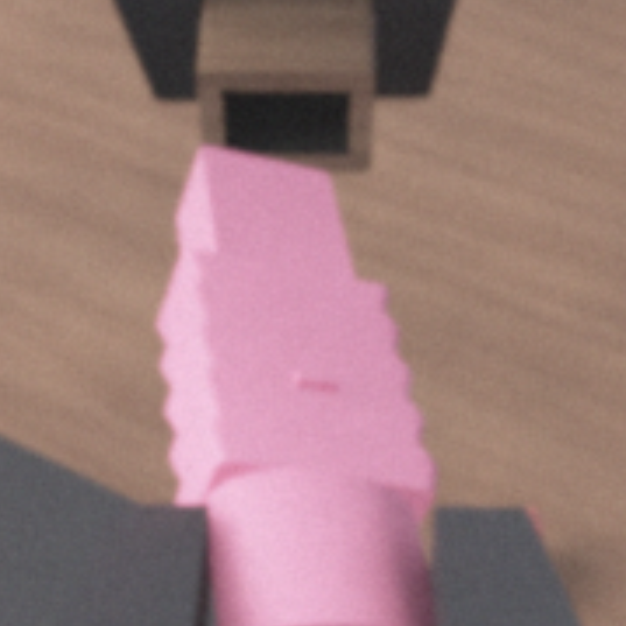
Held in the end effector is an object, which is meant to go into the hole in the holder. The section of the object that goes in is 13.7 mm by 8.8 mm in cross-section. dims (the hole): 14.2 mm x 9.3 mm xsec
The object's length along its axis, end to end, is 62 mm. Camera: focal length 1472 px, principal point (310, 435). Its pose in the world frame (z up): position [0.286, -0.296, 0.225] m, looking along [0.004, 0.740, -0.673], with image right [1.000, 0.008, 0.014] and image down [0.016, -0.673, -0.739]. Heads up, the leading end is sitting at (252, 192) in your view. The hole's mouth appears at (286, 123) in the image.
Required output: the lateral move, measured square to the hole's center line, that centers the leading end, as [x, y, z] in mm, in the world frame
[3.3, 0.4, -2.1]

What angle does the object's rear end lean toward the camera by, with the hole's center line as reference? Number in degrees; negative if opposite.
8

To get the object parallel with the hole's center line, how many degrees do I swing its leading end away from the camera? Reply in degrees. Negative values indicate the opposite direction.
-8

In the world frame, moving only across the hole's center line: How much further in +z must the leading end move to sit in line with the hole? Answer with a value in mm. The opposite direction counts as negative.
-2.1

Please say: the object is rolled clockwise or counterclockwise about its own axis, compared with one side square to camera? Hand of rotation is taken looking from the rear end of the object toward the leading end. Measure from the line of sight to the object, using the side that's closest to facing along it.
Clockwise

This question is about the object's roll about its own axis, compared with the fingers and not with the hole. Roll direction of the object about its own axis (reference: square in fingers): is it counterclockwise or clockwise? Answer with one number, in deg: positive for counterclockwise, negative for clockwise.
-19

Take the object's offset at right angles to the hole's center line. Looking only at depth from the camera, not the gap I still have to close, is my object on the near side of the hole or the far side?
It's on the near side.

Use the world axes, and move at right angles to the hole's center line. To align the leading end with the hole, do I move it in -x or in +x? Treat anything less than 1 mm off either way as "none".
+x

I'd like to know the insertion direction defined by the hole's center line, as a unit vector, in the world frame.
[0.00, 0.98, 0.17]

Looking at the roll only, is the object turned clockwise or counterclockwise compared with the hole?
Clockwise

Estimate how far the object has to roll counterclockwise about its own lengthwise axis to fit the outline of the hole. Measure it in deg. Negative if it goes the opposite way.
20

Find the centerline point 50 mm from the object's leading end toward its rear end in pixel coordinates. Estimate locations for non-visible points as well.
(318, 549)

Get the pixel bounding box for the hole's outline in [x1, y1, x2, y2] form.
[220, 89, 351, 155]

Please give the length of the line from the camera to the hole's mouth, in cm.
16.8 cm

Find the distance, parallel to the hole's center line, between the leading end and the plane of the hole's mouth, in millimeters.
13.5 mm
